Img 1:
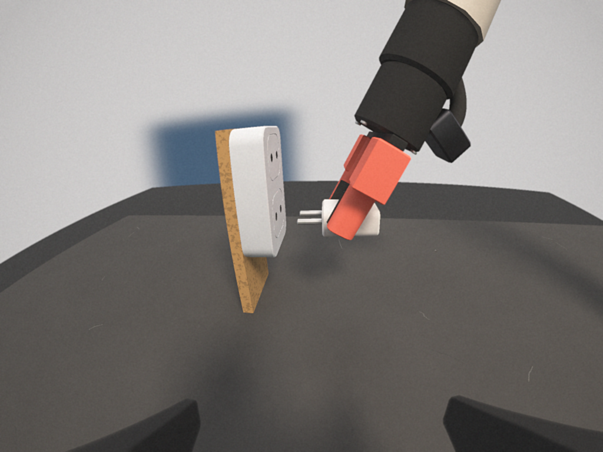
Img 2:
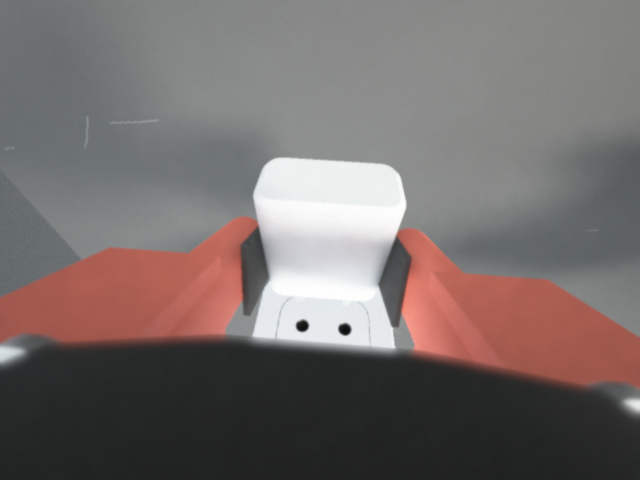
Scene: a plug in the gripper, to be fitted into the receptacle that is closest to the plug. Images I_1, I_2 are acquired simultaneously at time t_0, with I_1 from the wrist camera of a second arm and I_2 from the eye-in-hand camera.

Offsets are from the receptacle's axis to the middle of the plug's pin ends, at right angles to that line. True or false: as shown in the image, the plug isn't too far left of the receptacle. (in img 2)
False
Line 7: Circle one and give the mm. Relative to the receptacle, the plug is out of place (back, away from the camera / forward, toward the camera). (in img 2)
Back, away from the camera, 5.1 mm
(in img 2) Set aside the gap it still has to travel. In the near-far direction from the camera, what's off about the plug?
It's too far from the camera.
